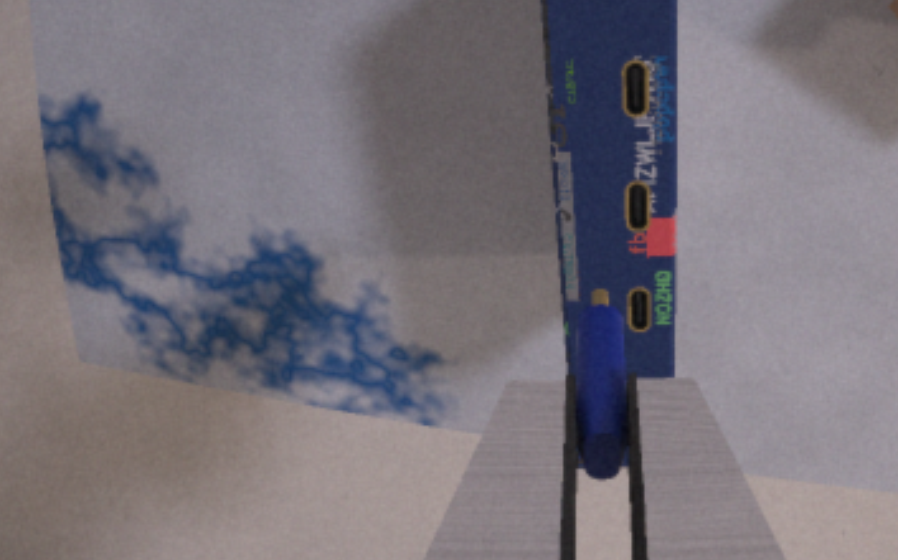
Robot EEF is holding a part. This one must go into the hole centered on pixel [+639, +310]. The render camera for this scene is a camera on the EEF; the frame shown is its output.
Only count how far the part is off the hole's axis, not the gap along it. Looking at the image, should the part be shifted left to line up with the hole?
No
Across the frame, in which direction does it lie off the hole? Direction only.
left
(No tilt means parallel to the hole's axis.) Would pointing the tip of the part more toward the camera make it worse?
No
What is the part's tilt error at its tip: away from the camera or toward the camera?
The tip is off by 5° away from the camera.
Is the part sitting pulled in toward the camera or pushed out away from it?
Pulled in toward the camera, 15.0 mm.
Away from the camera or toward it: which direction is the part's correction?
Away from the camera.
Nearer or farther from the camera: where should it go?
farther
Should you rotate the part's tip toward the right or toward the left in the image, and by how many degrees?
Toward the right, 2°
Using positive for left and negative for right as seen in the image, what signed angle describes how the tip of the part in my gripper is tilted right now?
2°
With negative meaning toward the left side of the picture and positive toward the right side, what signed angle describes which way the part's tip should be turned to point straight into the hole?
+2°
